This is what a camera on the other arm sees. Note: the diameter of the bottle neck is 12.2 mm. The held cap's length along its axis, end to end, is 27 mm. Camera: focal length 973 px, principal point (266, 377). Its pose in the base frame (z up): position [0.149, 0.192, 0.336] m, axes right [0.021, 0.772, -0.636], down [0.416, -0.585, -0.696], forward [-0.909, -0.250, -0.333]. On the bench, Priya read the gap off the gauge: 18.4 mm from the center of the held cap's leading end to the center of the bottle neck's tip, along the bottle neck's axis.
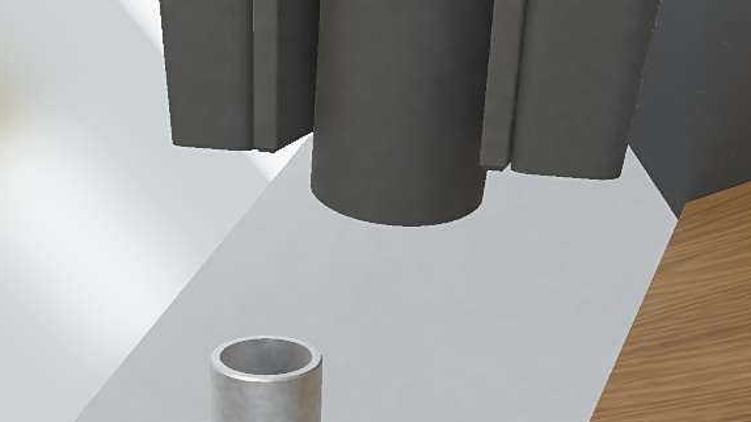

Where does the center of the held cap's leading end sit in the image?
(395, 191)
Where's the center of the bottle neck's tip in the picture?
(266, 355)
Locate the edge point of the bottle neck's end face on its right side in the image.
(322, 357)
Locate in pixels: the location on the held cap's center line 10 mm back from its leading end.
(406, 89)
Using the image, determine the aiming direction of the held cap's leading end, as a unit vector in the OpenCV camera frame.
[-0.03, 0.84, 0.55]
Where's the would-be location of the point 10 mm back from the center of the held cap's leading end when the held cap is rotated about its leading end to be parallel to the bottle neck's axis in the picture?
(401, 85)
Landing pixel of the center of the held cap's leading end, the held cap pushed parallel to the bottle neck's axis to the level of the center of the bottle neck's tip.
(386, 365)
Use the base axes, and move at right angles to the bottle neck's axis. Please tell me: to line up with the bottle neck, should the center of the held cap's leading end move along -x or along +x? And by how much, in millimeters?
2.7 mm -x
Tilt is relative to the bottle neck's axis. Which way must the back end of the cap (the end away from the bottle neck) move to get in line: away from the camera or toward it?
Away from the camera
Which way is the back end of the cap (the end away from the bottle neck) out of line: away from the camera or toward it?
Toward it
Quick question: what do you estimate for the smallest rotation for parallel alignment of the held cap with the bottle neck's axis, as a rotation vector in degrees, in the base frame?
[1, -7, 6]
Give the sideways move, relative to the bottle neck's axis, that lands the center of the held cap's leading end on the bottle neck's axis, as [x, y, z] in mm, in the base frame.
[-2.7, -9.7, 8.0]
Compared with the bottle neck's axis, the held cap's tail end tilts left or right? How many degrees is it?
2 degrees right
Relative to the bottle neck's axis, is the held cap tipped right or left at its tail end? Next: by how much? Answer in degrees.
2 degrees right
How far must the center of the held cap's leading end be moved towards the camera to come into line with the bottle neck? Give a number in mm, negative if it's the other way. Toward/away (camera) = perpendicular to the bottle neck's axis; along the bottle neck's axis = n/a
-1.6
